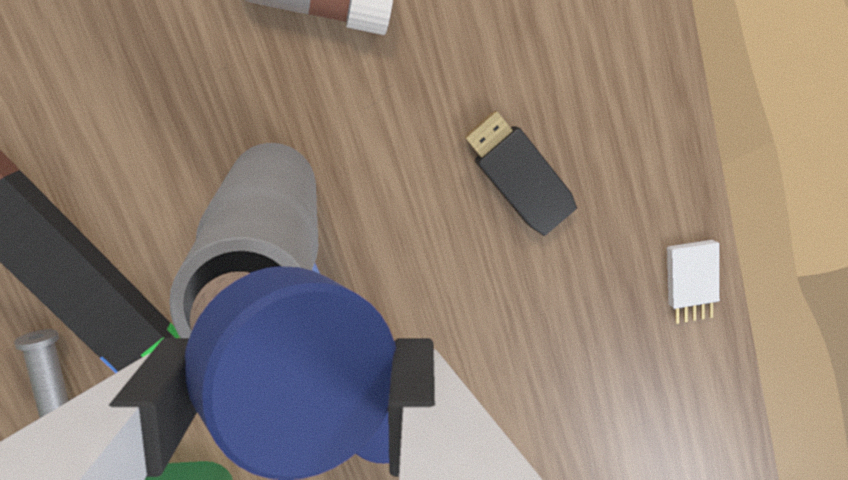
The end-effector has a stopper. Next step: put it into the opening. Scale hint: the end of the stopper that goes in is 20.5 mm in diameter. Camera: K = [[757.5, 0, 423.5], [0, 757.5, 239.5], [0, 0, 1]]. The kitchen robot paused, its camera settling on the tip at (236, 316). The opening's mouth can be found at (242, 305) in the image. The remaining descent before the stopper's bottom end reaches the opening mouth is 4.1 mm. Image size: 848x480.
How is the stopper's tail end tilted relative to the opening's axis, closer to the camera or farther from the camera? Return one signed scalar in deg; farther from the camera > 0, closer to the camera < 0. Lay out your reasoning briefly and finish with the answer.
Tip at (236, 316)
30 mm back along its center line: (288, 365)
If it were straight, that would be at (218, 388)
The difference has a component of 31.2 px closer to the camera
At about 6.32 px/mm, that's 31.2 / 6.32 = 4.9 mm
Its tail end leans asin(4.9 / 30) = 9° that way, so its tip points farther from the camera
Answer: -9

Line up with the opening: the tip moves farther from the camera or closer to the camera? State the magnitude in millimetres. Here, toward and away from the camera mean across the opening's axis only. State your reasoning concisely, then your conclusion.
Tip at (236, 316), opening at (242, 305)
Gap along the axis ≈ 4.1 mm
Pushed straight in, it lands at (238, 309)
Its miss has a component of 4.6 px farther from the camera
Scale that way ≈ 5.03 px/mm
Offset = 4.6 / 5.03 = 0.9 mm
Answer: 0.9 mm closer

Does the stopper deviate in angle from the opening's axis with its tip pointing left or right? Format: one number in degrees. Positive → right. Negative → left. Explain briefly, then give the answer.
Tip at (236, 316)
30 mm back along its center line: (288, 365)
If it were straight, that would be at (218, 388)
The difference has a component of 62.9 px right
At about 6.88 px/mm, that's 62.9 / 6.88 = 9.1 mm
Its tail end leans asin(9.1 / 30) = 18° that way, so its tip points left
Answer: -18

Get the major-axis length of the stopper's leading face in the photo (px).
94

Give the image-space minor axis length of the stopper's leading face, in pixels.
85

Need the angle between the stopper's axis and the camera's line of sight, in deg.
21

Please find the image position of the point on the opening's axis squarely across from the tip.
(240, 312)

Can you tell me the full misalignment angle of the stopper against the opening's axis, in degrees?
20
